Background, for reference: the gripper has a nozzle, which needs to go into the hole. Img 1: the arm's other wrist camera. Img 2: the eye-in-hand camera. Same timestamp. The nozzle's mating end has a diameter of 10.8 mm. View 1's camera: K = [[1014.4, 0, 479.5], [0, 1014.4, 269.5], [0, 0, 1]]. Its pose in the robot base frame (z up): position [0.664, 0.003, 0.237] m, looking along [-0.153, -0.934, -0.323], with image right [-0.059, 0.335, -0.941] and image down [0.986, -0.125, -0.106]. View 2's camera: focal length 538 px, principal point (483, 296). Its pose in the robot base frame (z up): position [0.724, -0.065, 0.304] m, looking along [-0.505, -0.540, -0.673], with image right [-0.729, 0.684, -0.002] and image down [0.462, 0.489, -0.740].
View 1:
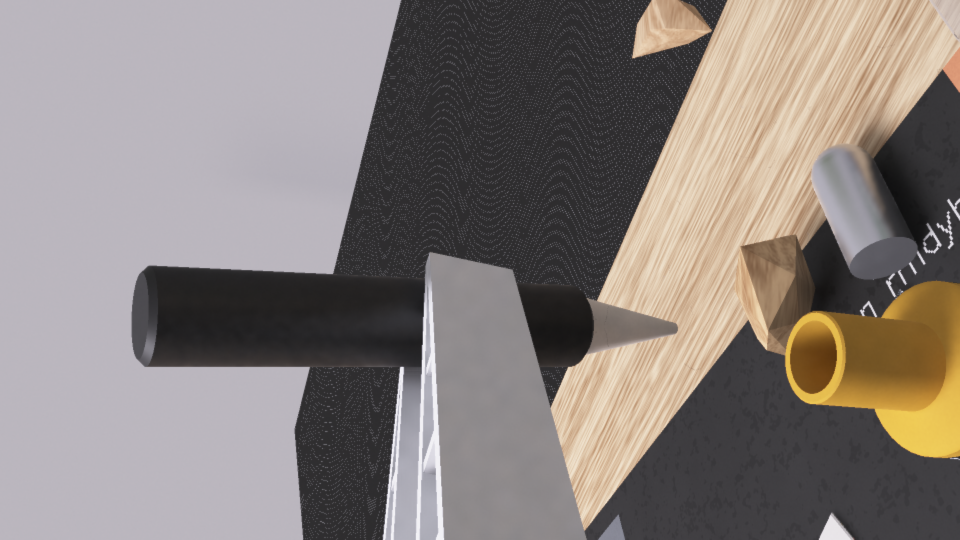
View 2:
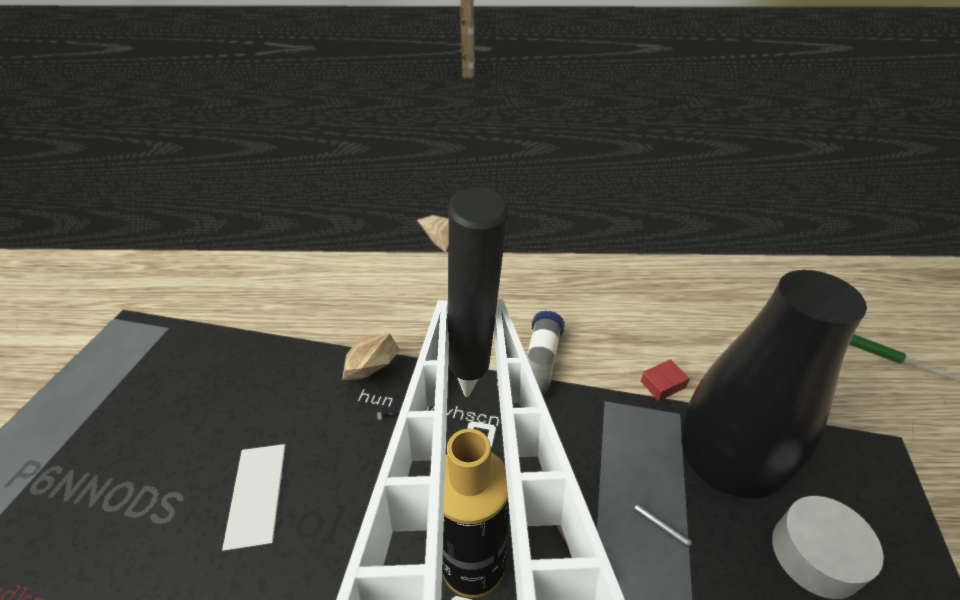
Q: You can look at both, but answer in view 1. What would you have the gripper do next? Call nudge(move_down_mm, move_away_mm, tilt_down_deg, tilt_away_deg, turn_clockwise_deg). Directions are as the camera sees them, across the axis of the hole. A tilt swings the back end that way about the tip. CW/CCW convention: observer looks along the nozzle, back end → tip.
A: nudge(2.8, -4.2, -3, 10, 0)
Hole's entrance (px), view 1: (812, 357)
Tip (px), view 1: (674, 328)
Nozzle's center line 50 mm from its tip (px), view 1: (430, 322)
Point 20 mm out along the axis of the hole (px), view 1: (721, 348)
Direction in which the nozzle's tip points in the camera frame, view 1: [0.87, 0.05, 0.48]
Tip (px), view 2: (466, 394)
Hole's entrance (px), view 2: (468, 446)
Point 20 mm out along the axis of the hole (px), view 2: (467, 417)
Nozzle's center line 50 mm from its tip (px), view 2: (471, 316)
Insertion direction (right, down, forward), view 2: [0.00, 0.74, 0.67]
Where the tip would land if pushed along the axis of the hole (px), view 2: (468, 436)
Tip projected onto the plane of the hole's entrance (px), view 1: (800, 341)
